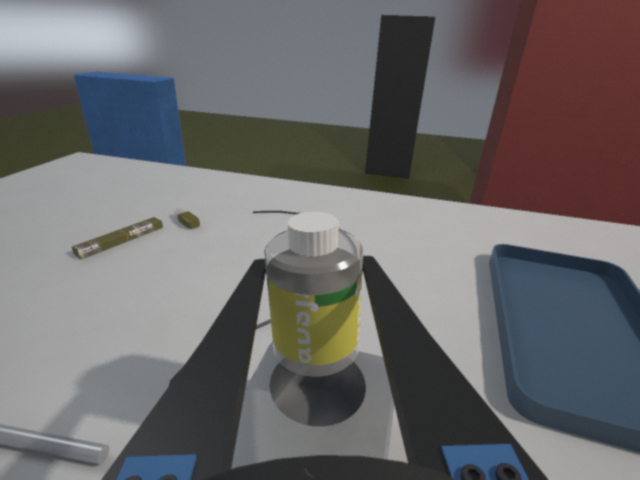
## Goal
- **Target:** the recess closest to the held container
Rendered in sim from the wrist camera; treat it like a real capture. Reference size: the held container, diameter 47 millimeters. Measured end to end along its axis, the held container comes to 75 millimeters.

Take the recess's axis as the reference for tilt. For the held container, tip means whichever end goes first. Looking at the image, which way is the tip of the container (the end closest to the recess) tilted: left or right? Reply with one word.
right

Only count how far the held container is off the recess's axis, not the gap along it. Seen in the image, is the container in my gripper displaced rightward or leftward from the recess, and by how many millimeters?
Leftward, 2 mm

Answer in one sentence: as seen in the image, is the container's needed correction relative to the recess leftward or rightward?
Its needed correction is rightward.

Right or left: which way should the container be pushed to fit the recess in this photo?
It should be pushed to the right.

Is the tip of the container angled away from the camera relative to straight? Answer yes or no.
no

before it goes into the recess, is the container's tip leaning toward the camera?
yes

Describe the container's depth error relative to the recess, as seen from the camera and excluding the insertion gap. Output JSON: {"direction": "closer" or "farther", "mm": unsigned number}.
{"direction": "farther", "mm": 14}

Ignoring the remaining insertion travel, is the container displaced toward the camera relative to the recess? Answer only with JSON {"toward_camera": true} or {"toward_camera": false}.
{"toward_camera": false}

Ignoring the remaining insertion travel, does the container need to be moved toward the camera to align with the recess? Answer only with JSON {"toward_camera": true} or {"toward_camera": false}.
{"toward_camera": true}
